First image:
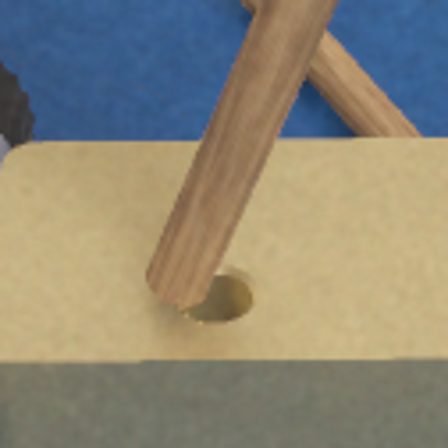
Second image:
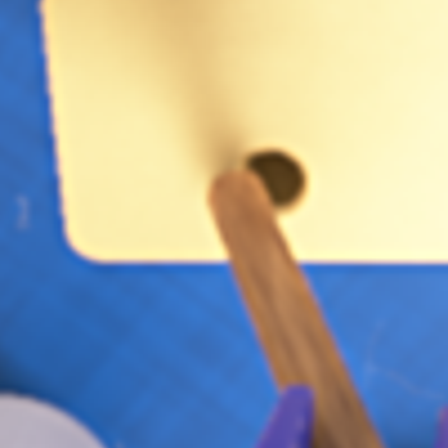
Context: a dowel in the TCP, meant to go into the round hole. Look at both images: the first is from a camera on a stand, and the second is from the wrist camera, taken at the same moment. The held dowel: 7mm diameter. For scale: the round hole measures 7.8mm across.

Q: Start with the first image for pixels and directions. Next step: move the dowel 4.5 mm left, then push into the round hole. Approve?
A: No. That move goes the wrong way. Tilt the dowel's back end 20° left and 4° to the far side, pivoting on its tip. Move the dowel 4.5 mm right. Then slide it straight in.
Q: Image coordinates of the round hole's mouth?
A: [216, 293]
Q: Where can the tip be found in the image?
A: [174, 288]
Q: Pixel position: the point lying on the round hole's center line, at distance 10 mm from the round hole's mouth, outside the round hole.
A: [211, 225]
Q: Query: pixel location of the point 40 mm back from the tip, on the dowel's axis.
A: [291, 19]
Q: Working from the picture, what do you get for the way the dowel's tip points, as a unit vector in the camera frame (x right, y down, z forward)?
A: [-0.31, 0.68, 0.67]
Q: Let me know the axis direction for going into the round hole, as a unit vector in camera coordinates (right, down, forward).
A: [0.04, 0.74, 0.67]
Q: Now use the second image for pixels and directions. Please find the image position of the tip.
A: [233, 192]
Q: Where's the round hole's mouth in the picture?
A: [271, 182]
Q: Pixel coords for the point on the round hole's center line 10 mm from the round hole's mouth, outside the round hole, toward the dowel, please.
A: [258, 220]
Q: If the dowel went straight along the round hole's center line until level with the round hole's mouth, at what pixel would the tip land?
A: [235, 187]
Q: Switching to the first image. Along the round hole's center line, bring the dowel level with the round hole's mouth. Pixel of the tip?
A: [175, 298]
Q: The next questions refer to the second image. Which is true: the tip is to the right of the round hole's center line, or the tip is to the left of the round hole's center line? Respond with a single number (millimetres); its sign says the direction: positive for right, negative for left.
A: -3.9
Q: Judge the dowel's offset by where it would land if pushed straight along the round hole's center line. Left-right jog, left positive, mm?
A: -3.9 mm
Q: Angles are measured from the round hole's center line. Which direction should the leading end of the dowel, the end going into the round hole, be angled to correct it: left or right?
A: right
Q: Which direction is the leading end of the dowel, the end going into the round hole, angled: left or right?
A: left
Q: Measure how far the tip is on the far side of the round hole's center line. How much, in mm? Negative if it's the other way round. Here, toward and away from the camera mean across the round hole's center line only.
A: +2.3
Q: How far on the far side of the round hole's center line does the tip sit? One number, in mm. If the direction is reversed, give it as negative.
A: +2.3
